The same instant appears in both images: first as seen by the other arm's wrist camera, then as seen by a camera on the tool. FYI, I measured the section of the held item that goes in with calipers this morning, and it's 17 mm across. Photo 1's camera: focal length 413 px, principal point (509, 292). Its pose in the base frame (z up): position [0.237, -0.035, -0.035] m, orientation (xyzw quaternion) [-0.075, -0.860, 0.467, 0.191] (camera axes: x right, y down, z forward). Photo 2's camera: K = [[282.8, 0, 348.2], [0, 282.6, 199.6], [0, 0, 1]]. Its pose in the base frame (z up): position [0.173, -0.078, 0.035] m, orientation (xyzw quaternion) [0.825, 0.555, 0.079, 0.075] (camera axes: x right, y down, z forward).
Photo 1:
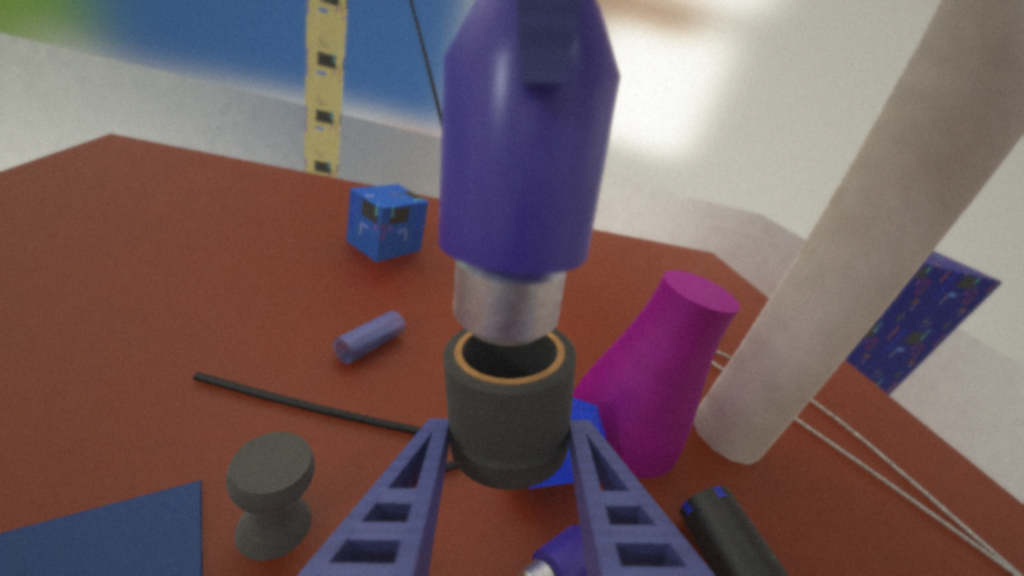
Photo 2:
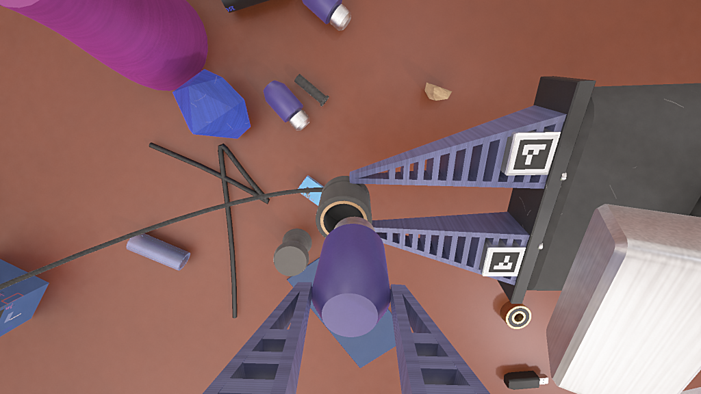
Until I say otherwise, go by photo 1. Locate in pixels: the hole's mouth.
(509, 349)
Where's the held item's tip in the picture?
(504, 326)
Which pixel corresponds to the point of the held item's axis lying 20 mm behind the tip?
(517, 206)
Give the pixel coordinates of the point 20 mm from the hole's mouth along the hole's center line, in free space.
(510, 245)
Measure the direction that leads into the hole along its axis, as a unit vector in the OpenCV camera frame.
[0.00, 0.90, 0.44]
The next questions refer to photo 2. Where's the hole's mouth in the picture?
(343, 221)
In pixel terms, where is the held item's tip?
(354, 233)
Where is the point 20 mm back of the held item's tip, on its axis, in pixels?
(352, 261)
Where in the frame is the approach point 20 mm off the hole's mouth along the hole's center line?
(341, 250)
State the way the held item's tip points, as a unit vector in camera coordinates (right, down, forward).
[0.05, -0.37, 0.93]
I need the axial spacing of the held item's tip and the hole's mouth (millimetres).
8
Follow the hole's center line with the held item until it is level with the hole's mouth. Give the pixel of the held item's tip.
(354, 223)
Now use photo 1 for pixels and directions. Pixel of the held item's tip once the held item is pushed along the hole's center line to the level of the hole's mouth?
(504, 364)
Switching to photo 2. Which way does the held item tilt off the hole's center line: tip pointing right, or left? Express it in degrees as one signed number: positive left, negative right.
-1.5
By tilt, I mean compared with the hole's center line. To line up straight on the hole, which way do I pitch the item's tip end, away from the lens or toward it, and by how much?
Toward the lens, 5.4°
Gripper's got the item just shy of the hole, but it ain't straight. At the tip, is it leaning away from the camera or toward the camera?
Away
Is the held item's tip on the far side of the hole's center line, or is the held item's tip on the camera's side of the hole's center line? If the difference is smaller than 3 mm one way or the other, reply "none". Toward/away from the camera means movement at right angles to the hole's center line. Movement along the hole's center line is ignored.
none
